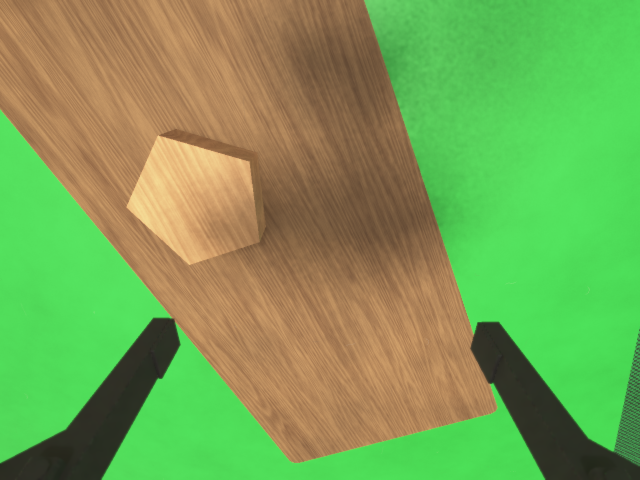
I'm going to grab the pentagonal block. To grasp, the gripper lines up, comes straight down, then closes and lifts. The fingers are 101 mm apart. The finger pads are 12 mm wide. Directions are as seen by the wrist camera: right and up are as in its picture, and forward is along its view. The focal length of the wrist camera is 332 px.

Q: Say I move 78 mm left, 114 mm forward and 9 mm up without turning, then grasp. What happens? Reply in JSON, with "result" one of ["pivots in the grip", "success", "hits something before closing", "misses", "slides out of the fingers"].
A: {"result": "misses"}

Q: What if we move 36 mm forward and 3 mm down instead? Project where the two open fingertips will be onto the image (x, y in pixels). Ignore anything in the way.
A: (211, 317) and (436, 319)

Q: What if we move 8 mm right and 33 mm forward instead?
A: (228, 310) and (457, 313)

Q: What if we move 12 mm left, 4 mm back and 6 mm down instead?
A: (138, 352) and (443, 356)

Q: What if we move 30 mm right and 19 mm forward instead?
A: (273, 318) and (528, 321)

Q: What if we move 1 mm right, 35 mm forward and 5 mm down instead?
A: (212, 321) and (438, 324)

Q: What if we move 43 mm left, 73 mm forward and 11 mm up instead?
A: (157, 276) and (335, 277)
